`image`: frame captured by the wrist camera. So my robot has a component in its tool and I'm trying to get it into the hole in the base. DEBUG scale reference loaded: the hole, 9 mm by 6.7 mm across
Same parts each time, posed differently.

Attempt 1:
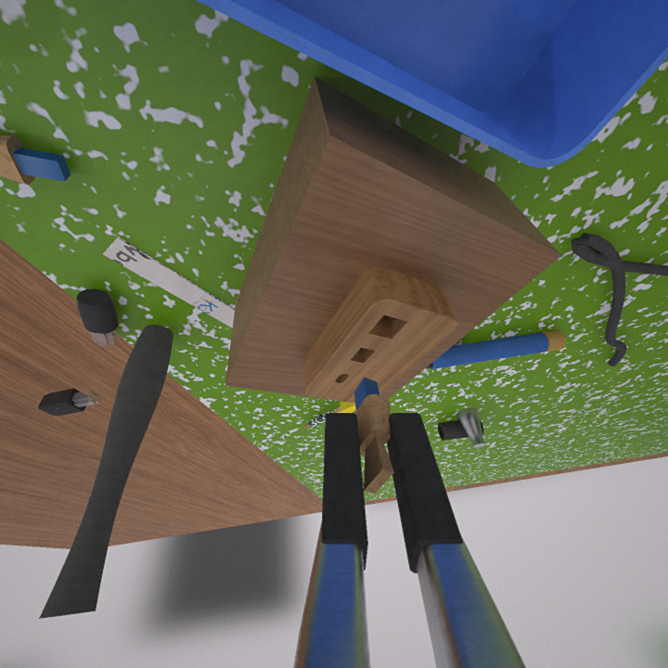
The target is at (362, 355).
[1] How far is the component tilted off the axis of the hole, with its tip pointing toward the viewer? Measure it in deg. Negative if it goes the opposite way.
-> -22
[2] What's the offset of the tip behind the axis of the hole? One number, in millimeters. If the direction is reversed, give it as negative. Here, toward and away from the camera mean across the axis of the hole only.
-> 2
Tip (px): (365, 386)
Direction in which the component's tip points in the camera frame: [0.00, -0.50, 0.87]
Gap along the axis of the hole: 13 mm

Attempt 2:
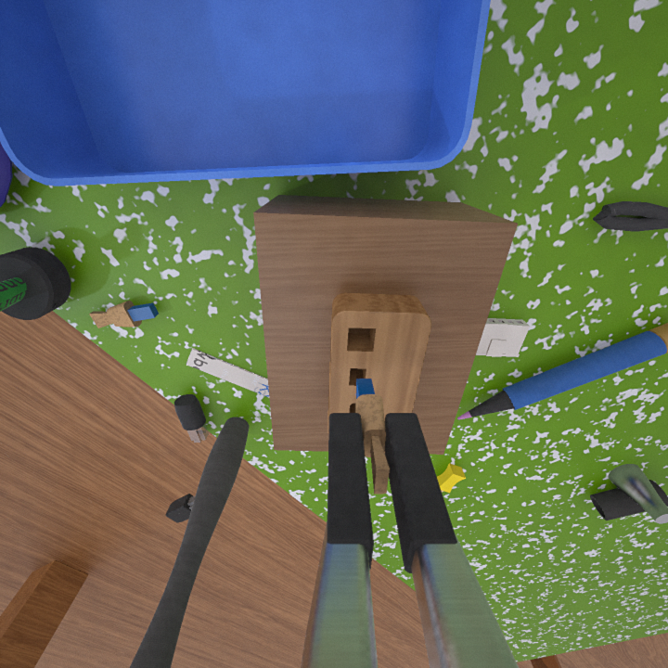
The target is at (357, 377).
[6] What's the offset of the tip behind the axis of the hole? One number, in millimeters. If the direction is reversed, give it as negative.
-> -4
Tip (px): (363, 386)
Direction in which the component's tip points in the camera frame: [-0.04, -0.50, 0.87]
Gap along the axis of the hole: 11 mm

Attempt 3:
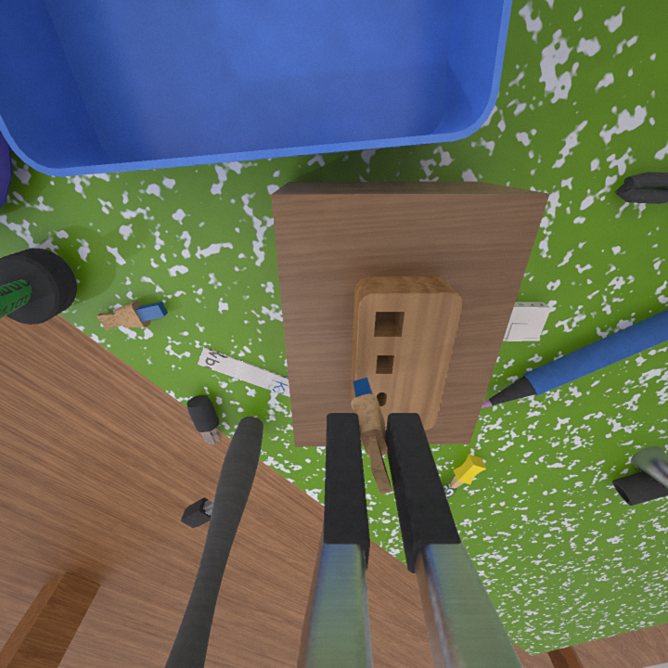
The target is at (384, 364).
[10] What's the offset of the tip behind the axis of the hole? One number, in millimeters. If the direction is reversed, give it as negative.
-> 2
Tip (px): (362, 386)
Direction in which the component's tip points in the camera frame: [-0.05, -0.50, 0.86]
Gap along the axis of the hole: 8 mm

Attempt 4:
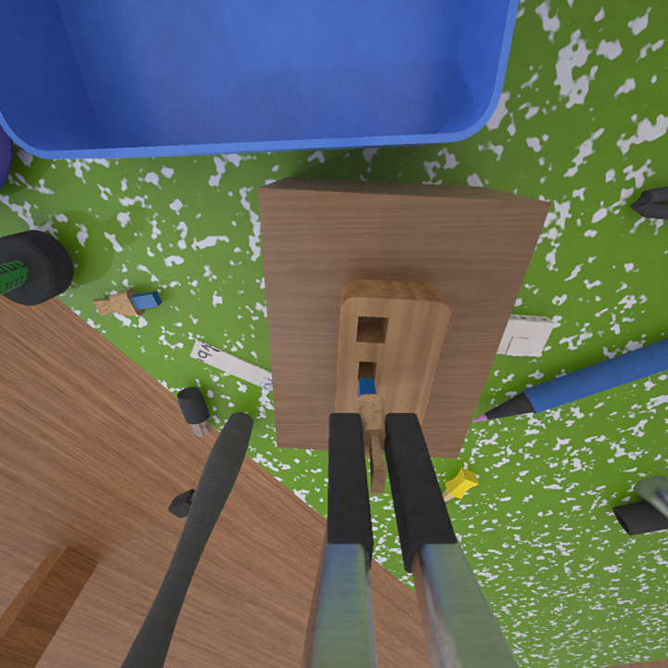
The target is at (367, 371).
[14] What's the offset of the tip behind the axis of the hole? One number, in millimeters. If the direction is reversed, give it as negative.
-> 4
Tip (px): (365, 386)
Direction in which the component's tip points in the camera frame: [0.00, -0.50, 0.87]
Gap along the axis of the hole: 3 mm

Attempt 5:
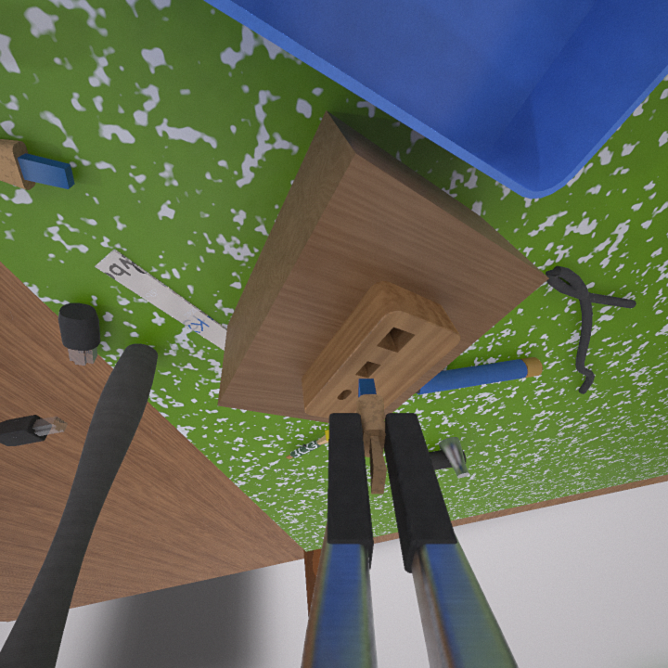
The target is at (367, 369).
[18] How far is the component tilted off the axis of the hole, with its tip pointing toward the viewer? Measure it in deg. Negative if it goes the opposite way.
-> -17
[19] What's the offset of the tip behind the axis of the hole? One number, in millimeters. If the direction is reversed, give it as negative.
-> -1
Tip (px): (365, 386)
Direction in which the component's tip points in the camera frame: [0.00, -0.50, 0.87]
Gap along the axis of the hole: 8 mm

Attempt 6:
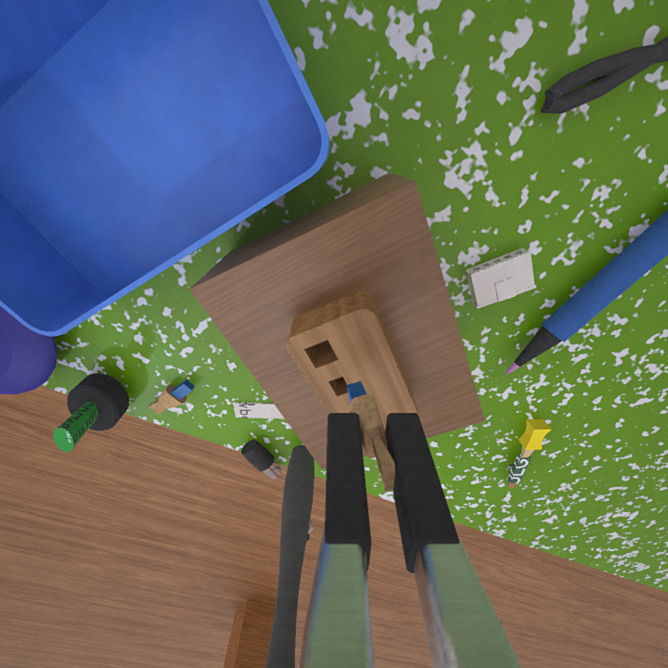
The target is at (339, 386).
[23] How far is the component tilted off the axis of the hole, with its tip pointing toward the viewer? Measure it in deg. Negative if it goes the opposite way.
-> -4
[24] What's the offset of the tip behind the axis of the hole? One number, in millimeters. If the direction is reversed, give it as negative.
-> -8
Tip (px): (355, 390)
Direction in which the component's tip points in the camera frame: [-0.17, -0.42, 0.89]
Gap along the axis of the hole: 12 mm

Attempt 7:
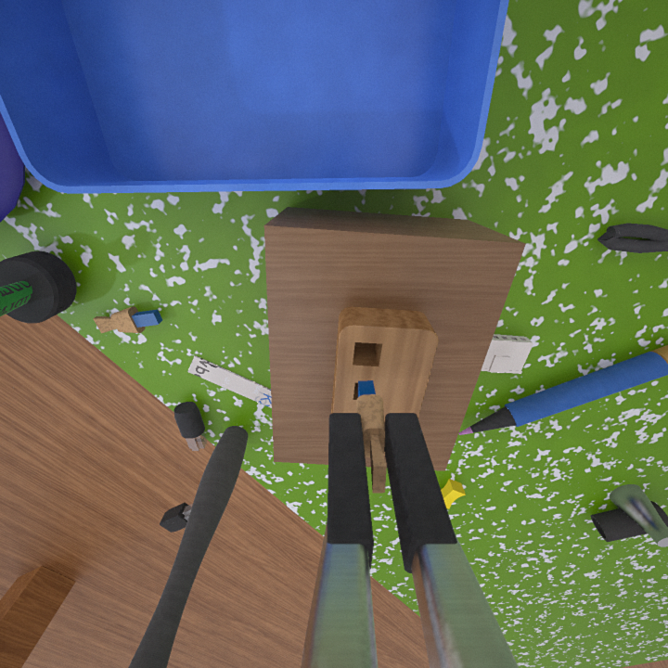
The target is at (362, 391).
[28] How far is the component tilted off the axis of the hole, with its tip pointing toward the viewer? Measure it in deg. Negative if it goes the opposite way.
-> -1
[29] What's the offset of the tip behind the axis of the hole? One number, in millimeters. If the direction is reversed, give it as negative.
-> -7
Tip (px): (365, 388)
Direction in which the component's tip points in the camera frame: [0.00, -0.46, 0.89]
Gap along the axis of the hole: 7 mm

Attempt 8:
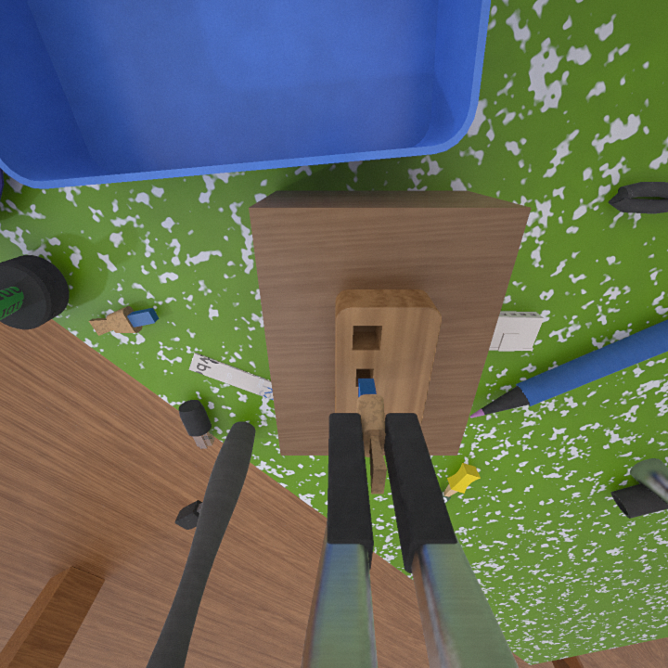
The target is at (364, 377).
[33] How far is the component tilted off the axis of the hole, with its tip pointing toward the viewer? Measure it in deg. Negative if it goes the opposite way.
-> 0
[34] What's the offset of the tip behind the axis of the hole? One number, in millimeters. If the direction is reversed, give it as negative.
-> 0
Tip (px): (365, 386)
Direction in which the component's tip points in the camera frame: [0.00, -0.50, 0.87]
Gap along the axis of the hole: 5 mm
